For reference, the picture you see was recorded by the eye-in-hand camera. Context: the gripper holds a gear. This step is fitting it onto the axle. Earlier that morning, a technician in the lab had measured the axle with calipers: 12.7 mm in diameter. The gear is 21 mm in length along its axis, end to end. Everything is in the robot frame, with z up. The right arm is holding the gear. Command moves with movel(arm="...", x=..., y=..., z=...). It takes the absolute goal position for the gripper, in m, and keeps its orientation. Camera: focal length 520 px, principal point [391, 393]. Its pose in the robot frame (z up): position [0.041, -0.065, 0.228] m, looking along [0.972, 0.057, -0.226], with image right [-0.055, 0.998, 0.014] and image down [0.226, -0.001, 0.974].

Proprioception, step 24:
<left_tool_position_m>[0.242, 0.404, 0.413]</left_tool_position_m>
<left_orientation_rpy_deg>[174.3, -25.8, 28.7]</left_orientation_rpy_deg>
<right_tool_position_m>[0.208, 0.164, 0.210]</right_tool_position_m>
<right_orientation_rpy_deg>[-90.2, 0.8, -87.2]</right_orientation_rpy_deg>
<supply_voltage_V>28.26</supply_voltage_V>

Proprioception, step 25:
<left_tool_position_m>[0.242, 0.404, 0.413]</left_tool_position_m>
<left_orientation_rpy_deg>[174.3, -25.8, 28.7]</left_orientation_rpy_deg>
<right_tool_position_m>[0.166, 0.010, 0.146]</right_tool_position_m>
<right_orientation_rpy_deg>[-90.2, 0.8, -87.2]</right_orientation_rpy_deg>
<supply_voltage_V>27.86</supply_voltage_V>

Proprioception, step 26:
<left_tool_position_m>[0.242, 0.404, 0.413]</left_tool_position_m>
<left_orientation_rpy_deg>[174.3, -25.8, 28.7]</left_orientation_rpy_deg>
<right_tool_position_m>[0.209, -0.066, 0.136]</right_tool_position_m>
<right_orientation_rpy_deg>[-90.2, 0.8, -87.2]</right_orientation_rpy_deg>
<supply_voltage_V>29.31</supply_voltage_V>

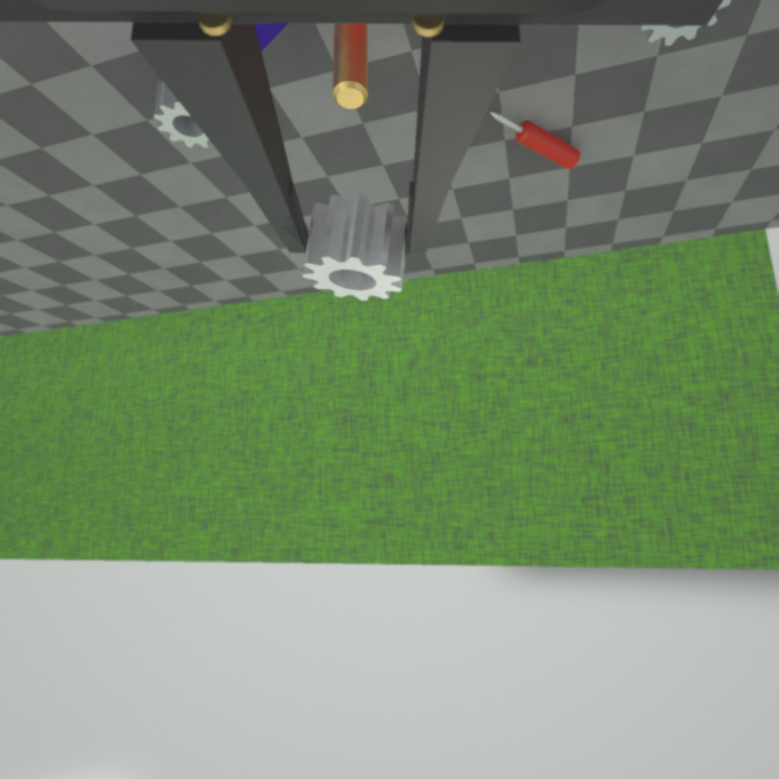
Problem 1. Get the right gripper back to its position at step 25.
movel(arm="right", x=0.166, y=0.010, z=0.146)

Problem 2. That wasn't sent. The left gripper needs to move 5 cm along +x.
movel(arm="left", x=0.292, y=0.404, z=0.413)
